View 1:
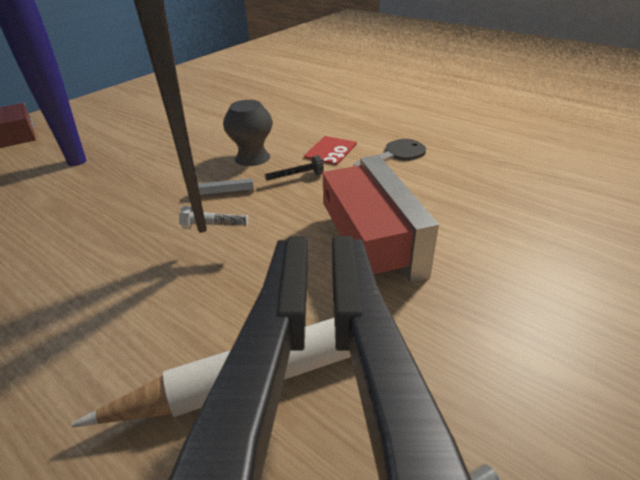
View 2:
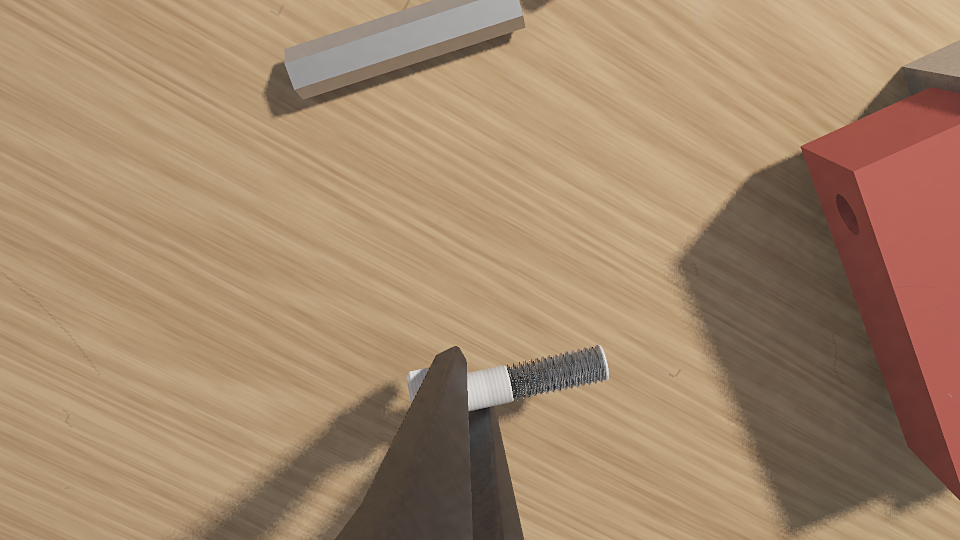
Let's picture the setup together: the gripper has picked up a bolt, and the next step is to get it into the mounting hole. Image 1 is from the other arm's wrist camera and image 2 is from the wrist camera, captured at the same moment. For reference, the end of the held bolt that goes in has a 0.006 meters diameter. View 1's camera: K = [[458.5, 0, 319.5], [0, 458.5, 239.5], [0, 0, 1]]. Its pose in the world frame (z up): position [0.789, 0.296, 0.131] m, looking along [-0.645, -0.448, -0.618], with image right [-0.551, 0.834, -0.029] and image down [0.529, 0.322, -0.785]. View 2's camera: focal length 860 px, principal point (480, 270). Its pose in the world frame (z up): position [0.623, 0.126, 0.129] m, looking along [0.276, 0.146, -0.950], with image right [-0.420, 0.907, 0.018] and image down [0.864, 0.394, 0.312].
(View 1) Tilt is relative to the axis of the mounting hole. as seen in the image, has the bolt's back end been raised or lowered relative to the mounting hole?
it's been raised.
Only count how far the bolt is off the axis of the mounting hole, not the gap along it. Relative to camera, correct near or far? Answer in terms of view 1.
Far
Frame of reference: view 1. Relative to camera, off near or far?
Near
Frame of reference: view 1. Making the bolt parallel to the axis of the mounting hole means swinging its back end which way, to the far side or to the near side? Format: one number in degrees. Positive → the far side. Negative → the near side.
-9
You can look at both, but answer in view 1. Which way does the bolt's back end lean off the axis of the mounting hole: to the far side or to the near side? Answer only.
far side
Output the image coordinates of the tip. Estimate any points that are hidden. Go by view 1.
(247, 221)
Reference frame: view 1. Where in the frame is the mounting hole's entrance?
(328, 195)
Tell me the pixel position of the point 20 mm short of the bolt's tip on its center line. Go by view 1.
(204, 218)
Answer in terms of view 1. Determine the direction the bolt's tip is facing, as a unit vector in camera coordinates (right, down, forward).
[1.00, 0.05, 0.07]
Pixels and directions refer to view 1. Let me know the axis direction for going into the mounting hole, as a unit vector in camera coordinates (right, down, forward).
[0.96, -0.20, 0.21]
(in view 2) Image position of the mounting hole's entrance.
(847, 214)
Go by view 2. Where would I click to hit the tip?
(603, 362)
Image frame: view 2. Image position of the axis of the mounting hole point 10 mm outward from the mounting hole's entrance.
(782, 242)
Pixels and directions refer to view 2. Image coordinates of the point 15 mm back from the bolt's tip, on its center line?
(510, 382)
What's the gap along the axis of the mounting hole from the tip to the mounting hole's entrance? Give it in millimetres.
41.5 mm
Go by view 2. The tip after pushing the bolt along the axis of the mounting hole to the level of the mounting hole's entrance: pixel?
(858, 252)
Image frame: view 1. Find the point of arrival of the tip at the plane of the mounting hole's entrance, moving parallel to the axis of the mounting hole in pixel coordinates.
(332, 204)
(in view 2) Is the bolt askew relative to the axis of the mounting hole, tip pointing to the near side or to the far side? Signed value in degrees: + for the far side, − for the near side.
12
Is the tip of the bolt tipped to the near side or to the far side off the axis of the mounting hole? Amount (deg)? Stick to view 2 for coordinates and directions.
12 degrees to the far side
